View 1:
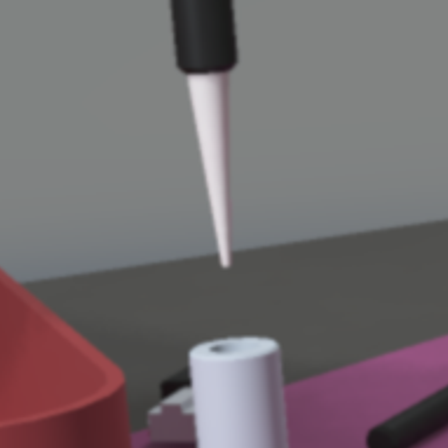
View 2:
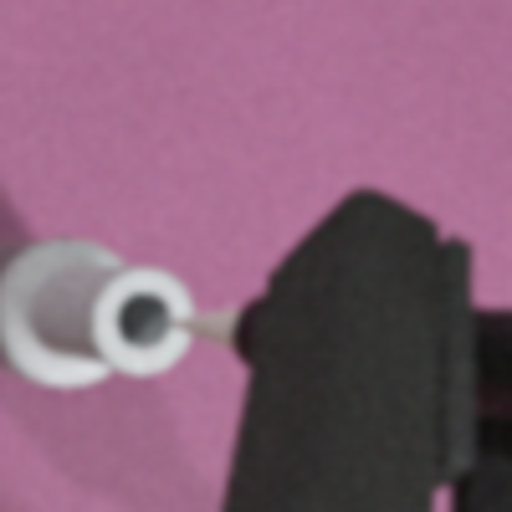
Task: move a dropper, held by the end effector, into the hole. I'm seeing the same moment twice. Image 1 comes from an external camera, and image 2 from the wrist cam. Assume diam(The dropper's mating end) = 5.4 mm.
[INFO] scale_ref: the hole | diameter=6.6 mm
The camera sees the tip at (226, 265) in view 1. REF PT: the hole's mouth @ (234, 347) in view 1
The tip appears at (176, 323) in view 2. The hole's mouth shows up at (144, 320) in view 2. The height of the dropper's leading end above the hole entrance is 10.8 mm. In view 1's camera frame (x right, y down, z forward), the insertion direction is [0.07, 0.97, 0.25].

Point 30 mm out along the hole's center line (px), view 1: (212, 115)
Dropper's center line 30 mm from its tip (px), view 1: (204, 29)
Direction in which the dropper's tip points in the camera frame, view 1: [0.08, 0.96, 0.26]
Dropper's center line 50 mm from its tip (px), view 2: (386, 348)
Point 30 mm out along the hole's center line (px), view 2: (243, 331)
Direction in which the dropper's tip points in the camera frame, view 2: [-0.48, 0.07, 0.87]
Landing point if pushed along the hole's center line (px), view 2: (144, 320)
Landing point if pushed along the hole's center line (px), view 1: (234, 347)
